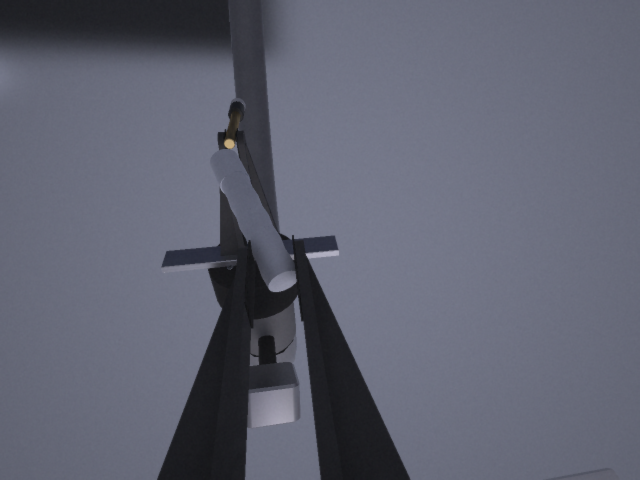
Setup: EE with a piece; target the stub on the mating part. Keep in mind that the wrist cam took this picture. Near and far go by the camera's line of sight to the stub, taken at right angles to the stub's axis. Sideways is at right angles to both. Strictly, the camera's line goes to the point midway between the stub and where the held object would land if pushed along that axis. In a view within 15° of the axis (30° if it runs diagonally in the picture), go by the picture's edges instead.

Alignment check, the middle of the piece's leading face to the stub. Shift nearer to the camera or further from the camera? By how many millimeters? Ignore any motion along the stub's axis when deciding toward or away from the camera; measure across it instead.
Further, 2 mm

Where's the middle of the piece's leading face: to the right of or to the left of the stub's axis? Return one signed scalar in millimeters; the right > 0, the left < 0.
-1

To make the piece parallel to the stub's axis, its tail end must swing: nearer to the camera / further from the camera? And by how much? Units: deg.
Nearer, 7°

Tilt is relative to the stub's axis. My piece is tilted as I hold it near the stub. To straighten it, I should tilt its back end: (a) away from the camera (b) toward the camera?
b

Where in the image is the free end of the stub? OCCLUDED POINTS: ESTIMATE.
[229, 144]

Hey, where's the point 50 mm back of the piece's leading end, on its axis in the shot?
[257, 228]

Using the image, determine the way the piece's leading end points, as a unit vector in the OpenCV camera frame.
[-0.45, -0.70, 0.55]

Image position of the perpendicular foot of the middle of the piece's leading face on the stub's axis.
[224, 164]

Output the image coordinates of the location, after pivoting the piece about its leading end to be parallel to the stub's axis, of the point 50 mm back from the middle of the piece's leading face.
[212, 212]

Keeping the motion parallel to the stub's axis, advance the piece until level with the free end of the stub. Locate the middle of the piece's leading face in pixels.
[228, 141]
